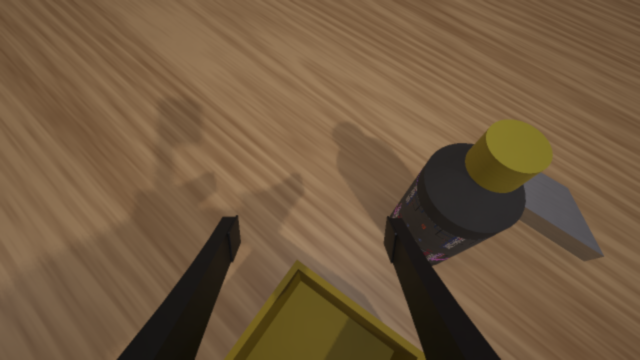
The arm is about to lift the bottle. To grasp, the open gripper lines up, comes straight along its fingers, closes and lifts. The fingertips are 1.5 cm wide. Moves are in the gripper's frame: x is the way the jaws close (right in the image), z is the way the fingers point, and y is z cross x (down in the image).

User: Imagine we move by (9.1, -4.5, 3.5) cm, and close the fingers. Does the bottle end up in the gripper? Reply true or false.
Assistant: true

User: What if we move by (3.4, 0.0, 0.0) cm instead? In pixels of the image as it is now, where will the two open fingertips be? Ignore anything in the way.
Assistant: (315, 229) and (458, 230)

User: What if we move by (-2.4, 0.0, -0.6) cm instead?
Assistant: (180, 235) and (333, 236)

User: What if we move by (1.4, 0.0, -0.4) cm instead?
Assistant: (270, 234) and (419, 235)

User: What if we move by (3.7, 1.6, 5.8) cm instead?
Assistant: (319, 202) and (418, 202)
